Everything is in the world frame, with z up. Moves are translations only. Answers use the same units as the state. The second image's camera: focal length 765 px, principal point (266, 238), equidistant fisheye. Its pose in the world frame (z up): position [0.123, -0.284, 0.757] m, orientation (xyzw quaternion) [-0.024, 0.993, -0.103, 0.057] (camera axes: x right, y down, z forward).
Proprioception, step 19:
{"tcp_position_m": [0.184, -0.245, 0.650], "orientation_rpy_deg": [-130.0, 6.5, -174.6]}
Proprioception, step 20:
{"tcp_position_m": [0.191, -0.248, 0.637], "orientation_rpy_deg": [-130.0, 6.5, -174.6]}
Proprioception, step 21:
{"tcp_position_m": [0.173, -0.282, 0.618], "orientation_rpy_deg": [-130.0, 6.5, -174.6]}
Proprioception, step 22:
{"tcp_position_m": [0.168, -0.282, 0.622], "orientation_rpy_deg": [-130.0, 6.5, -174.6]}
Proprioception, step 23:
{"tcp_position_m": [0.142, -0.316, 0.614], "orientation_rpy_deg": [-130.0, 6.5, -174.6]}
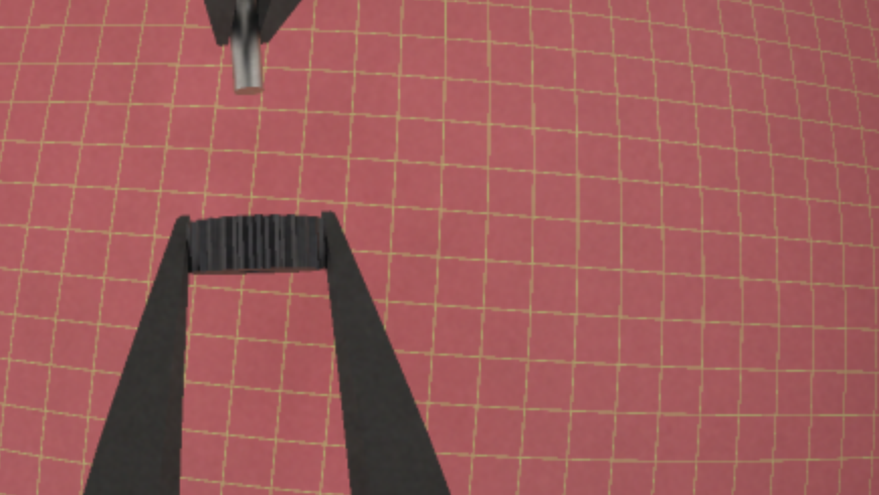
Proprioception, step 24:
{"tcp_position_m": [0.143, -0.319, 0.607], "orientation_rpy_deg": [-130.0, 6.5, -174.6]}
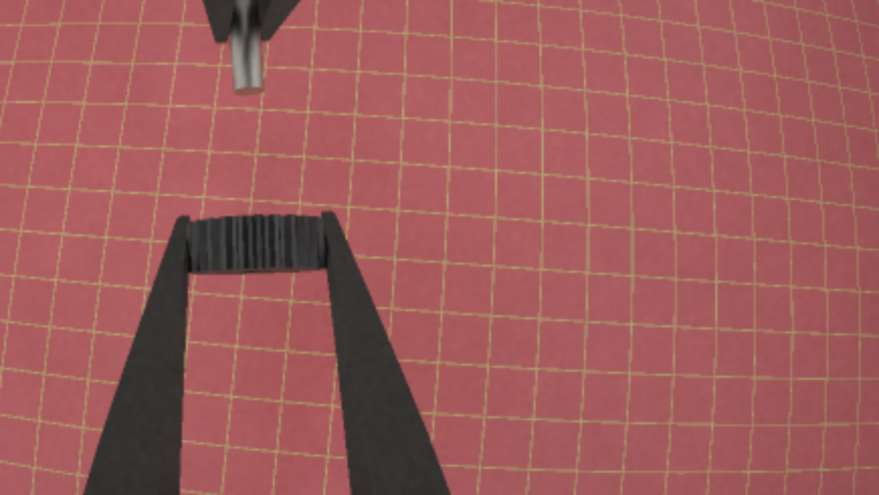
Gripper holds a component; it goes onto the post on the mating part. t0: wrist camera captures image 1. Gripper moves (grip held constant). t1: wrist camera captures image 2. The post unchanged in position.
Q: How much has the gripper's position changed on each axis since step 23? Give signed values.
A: [0.001, -0.003, -0.007]

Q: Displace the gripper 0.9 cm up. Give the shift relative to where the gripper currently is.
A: [0.000, 0.000, 0.009]
